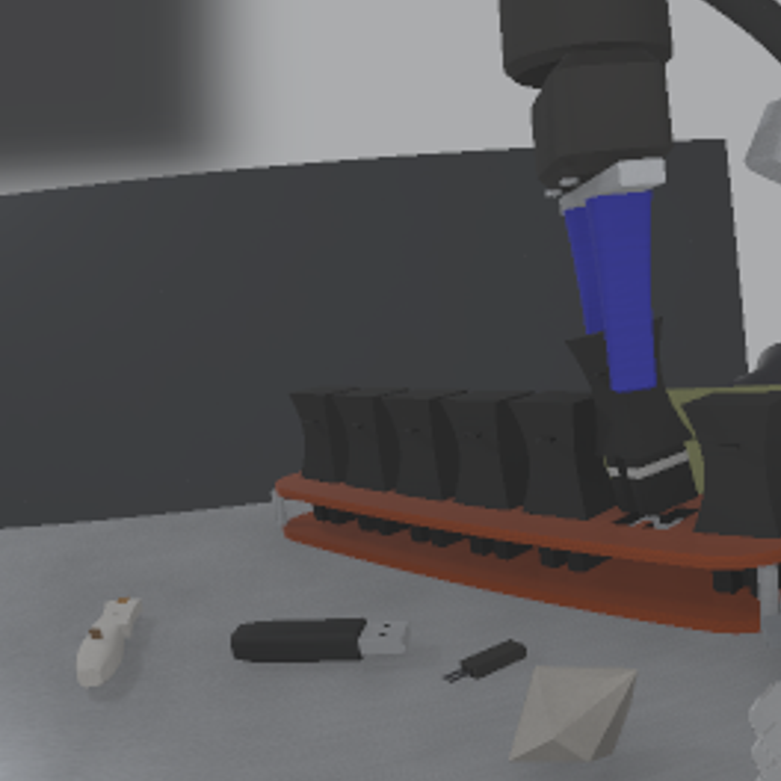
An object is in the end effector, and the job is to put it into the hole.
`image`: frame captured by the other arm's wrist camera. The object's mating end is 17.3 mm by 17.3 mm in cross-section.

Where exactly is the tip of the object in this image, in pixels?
(659, 505)
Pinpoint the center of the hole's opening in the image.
(655, 516)
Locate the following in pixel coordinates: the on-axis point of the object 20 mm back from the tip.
(641, 440)
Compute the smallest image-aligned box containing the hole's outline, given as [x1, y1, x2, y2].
[610, 505, 700, 529]
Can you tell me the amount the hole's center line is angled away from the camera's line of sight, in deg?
73°
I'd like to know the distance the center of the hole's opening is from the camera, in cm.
25.6 cm
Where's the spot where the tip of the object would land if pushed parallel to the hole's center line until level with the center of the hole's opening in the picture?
(660, 514)
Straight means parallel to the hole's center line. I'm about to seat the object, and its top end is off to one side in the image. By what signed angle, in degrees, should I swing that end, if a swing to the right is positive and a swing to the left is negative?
9°
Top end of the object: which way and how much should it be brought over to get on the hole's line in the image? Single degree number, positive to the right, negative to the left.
9°
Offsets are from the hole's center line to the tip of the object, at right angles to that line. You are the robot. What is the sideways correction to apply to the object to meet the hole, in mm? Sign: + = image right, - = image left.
-1 mm
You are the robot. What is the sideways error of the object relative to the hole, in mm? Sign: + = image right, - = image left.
+1 mm
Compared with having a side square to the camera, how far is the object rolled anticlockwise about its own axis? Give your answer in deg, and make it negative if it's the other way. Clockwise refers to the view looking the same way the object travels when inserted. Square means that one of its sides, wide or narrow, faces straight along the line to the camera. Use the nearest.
29
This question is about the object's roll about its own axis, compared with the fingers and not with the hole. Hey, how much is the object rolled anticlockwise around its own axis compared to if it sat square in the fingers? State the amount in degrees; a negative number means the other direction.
20
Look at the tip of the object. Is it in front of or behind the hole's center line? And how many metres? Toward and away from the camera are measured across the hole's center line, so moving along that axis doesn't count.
Can't tell exactly from this view: somewhere between 0.009 m in front and 0.004 m behind. A closer look or another angle would help.
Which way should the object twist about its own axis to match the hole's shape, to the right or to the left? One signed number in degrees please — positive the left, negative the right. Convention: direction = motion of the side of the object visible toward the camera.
-24
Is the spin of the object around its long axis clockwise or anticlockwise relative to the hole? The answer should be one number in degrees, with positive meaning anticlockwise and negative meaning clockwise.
-24
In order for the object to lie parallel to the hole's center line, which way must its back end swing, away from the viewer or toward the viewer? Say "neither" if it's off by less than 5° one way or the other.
neither
